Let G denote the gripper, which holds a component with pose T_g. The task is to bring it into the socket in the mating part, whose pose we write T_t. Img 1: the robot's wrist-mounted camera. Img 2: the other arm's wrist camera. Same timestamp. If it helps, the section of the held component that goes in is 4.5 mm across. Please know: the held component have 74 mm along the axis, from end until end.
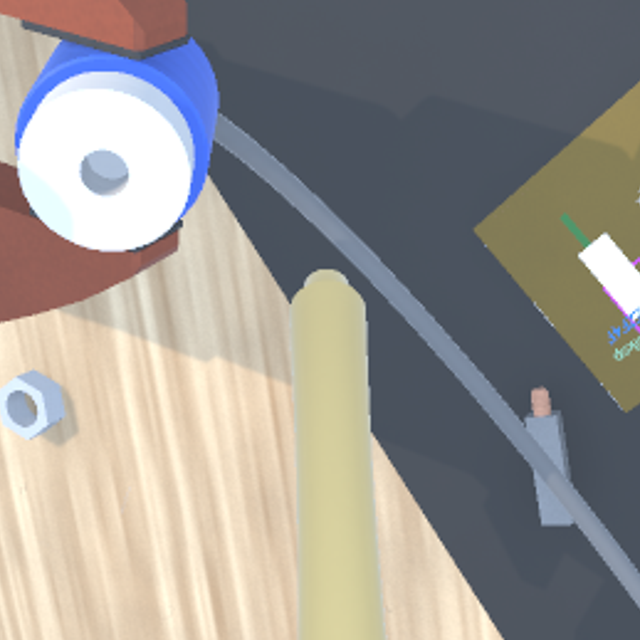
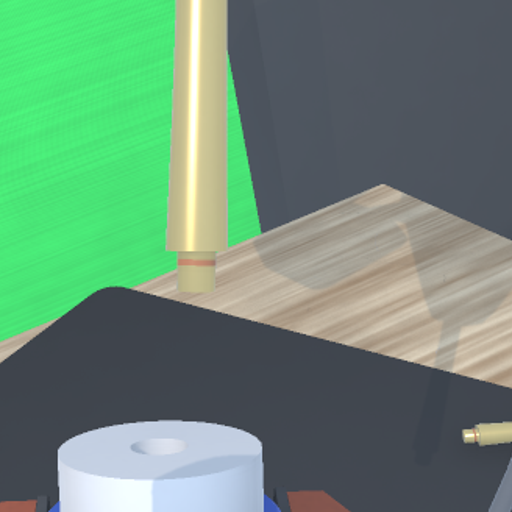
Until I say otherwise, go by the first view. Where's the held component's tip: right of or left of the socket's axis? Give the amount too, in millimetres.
23.4 mm right

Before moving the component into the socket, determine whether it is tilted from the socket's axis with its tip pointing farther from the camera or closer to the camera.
closer

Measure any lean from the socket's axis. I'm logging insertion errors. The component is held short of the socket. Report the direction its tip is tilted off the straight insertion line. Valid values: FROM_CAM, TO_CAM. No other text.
TO_CAM

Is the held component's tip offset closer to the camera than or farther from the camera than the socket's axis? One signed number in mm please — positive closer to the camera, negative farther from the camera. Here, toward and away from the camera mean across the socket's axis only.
-3.0
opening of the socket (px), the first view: x=104, y=173
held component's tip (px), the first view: x=326, y=287
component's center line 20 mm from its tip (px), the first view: x=331, y=411
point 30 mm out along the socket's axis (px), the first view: x=51, y=316
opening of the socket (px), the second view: x=159, y=446
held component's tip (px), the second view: x=195, y=291
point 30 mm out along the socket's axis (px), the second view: x=144, y=93
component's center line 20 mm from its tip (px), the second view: x=199, y=117
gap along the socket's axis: 11.6 mm
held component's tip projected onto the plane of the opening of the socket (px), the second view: x=199, y=389
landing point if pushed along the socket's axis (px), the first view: x=324, y=236

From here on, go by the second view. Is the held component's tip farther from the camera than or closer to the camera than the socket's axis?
farther

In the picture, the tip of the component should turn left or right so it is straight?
right
